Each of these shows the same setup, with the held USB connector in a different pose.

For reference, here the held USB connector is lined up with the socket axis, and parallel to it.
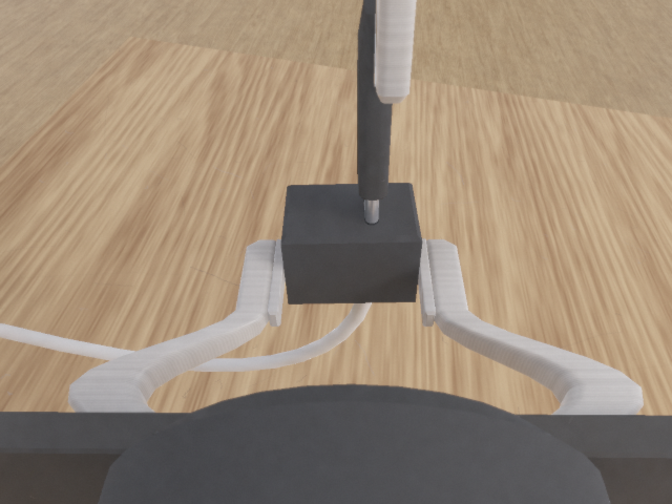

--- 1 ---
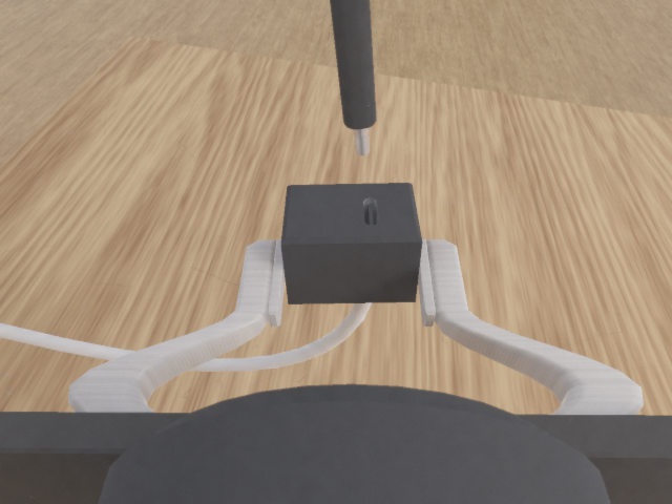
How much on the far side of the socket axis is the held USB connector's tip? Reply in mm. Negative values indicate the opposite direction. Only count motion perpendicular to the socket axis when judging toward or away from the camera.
-0.2
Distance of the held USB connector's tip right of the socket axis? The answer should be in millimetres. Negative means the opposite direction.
-1.9
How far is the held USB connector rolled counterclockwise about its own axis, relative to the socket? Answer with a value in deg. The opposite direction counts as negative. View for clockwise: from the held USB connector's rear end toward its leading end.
1
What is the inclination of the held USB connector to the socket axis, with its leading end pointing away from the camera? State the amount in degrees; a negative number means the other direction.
6
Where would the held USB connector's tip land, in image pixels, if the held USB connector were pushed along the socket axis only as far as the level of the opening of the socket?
[360, 211]
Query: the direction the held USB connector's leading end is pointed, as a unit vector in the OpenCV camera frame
[0.10, 0.65, 0.75]
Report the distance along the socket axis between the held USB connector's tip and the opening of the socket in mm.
15.7 mm

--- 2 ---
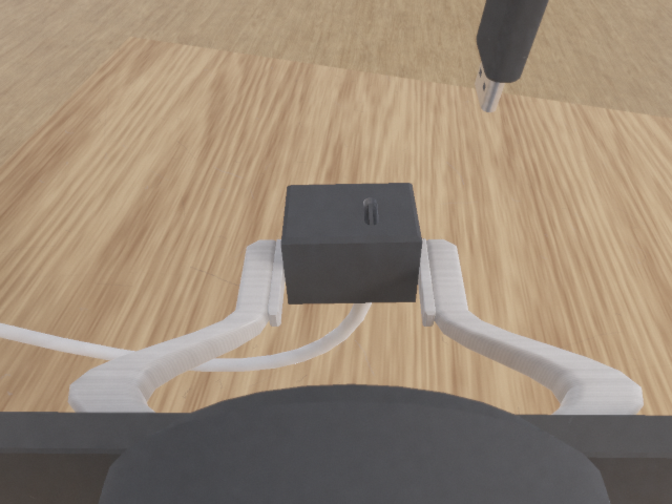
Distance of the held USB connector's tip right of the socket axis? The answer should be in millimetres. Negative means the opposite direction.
17.9
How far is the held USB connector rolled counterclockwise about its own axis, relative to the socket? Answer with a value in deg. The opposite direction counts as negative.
0
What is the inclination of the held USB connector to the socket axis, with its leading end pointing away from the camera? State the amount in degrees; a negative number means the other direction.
9
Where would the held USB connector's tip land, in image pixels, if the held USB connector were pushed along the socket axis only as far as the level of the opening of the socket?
[464, 213]
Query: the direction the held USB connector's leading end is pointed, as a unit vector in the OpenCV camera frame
[-0.04, 0.60, 0.80]
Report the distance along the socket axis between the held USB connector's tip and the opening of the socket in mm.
24.2 mm
